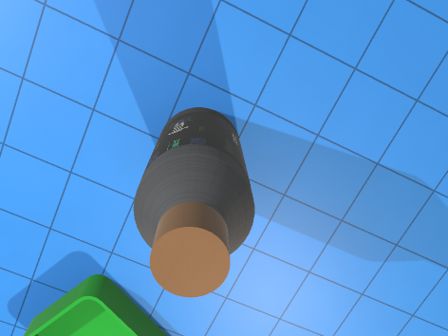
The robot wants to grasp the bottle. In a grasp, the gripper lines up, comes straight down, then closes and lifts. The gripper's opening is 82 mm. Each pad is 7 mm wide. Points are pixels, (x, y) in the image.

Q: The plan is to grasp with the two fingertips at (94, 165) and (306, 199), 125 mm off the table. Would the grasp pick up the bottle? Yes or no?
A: No
